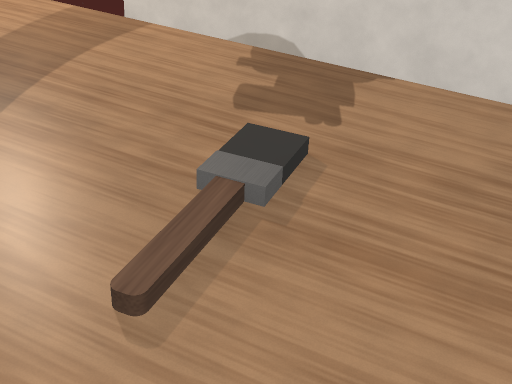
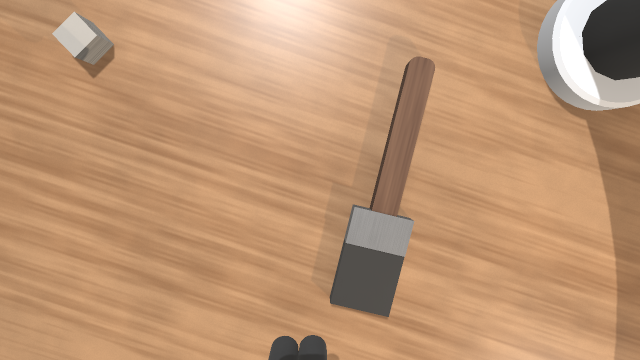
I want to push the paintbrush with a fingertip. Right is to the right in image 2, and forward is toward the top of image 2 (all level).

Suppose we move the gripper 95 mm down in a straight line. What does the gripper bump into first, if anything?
Nothing
